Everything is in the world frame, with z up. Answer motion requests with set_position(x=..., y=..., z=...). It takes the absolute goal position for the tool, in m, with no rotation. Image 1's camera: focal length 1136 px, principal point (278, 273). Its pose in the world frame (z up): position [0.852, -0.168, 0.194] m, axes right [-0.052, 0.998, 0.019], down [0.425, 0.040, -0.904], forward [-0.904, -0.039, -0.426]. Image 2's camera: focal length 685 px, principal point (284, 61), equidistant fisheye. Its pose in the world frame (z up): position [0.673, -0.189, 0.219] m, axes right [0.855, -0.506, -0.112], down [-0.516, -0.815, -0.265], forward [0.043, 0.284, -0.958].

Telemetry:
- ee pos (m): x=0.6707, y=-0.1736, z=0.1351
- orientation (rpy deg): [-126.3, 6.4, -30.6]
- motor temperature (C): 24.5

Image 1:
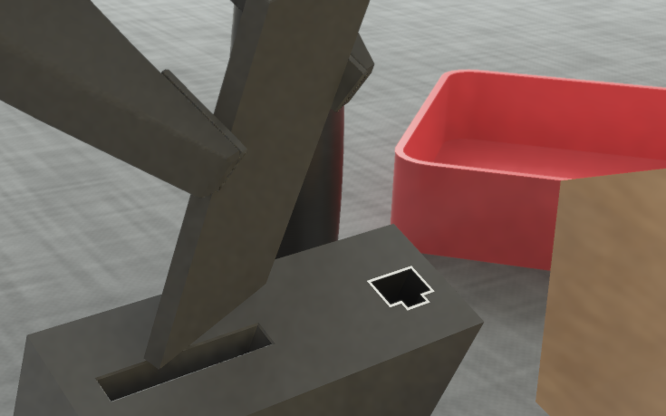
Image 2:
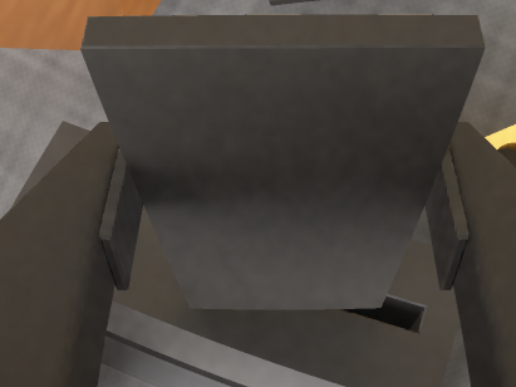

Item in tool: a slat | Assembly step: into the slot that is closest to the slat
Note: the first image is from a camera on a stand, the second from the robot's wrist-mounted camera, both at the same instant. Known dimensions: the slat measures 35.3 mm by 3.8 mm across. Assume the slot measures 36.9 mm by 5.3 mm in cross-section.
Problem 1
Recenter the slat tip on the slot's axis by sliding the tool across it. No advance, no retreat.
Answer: set_position(x=0.6793, y=-0.1757, z=0.1329)
